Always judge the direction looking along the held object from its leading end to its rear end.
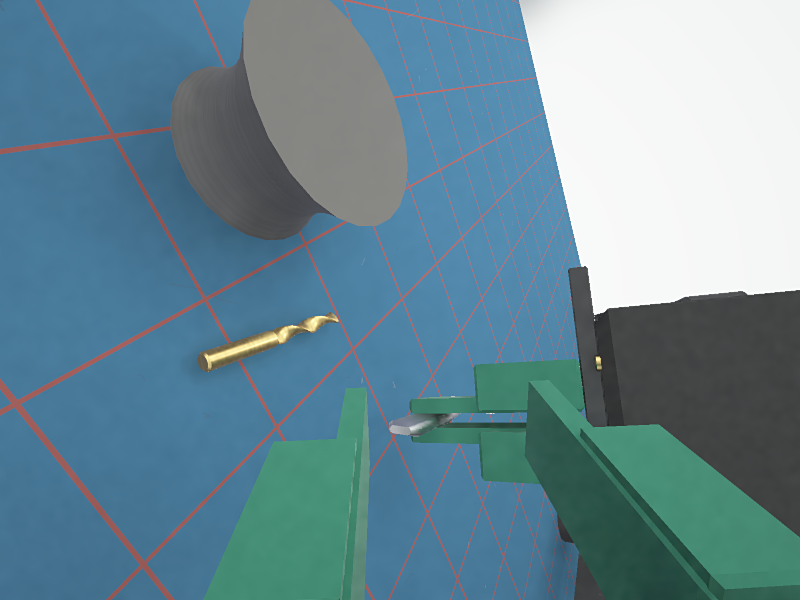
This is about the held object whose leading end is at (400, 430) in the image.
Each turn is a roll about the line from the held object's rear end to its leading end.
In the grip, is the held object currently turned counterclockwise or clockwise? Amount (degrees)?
7° clockwise
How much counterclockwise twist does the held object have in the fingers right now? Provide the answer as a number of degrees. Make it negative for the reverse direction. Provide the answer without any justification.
-7
